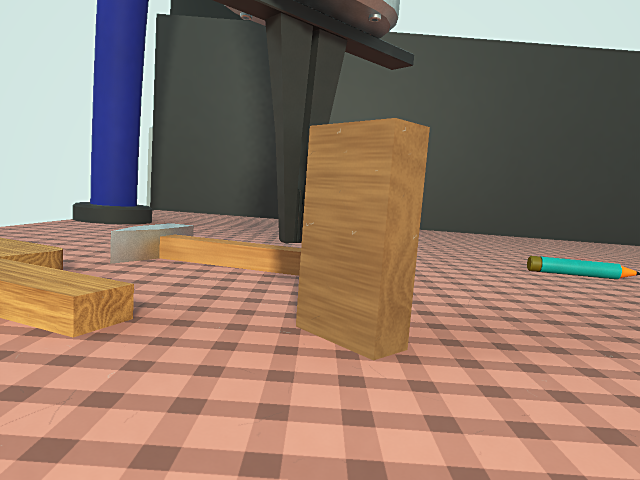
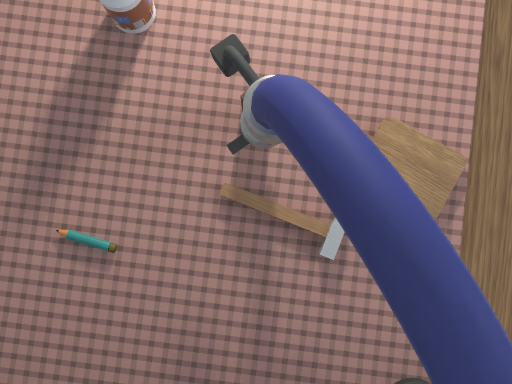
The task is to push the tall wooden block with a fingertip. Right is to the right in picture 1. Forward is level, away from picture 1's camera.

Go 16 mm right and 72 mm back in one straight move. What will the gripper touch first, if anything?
The tall wooden block
